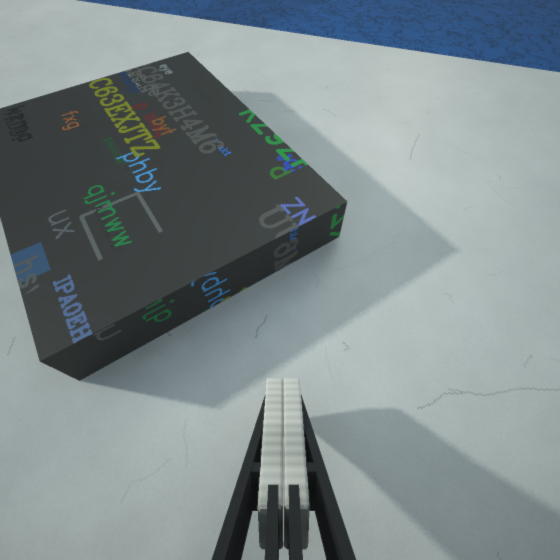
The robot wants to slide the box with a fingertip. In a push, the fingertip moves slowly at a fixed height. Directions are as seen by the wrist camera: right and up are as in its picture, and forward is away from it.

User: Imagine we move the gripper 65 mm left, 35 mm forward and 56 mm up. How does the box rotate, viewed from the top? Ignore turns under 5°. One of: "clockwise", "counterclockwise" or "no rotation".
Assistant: clockwise

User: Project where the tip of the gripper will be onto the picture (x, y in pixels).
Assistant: (127, 229)

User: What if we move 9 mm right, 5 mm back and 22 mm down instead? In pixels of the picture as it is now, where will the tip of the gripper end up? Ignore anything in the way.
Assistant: (312, 475)

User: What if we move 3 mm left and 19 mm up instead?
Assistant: (273, 332)

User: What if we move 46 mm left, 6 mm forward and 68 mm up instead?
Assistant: (143, 180)
